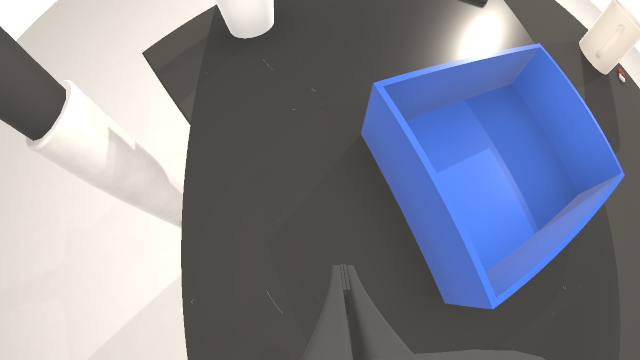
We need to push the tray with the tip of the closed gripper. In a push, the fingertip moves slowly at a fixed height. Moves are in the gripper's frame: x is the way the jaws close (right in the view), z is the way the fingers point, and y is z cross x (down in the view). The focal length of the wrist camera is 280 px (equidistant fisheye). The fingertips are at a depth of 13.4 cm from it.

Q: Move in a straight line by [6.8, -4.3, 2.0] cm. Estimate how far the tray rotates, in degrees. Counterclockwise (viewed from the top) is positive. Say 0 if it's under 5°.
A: 0

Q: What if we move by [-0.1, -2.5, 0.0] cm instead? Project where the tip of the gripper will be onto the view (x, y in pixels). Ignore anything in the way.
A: [343, 229]
